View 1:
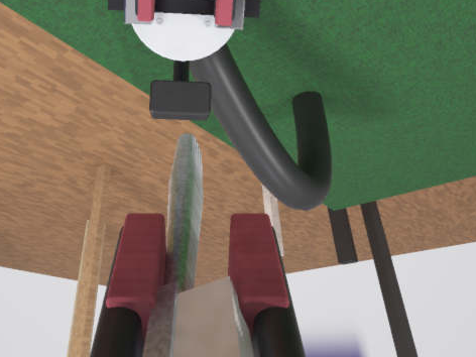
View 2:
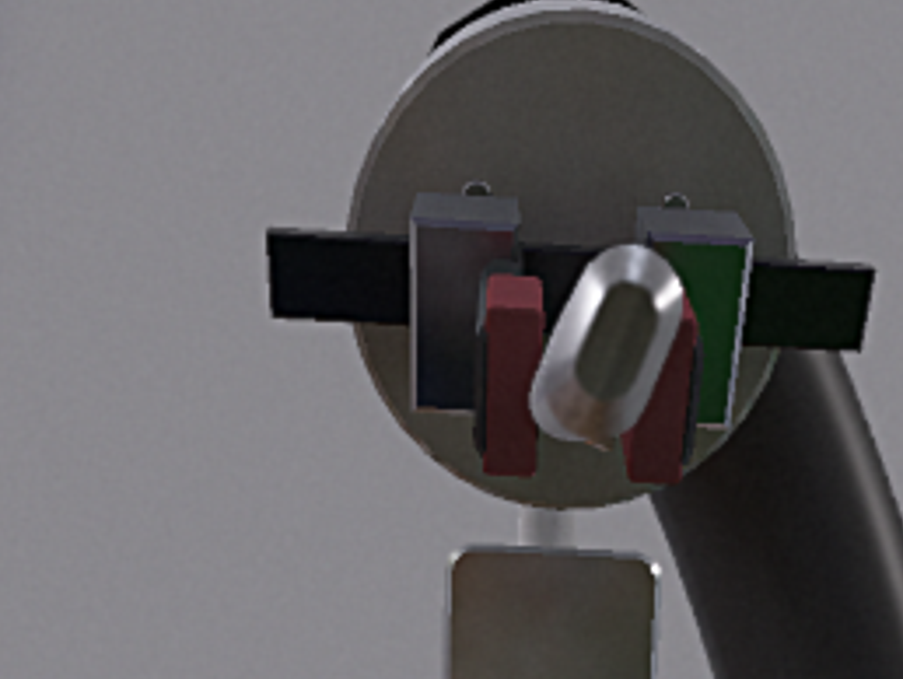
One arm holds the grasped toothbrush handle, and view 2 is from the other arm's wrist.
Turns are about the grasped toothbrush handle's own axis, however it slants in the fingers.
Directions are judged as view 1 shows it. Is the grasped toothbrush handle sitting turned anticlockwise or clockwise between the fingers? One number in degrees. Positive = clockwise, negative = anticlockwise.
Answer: -21
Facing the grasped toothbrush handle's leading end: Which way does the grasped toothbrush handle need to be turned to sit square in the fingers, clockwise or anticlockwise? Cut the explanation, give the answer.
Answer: Anticlockwise
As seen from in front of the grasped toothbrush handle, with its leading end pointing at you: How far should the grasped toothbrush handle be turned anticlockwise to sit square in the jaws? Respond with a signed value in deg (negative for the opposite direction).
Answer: 21
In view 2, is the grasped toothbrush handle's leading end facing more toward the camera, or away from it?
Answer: Toward
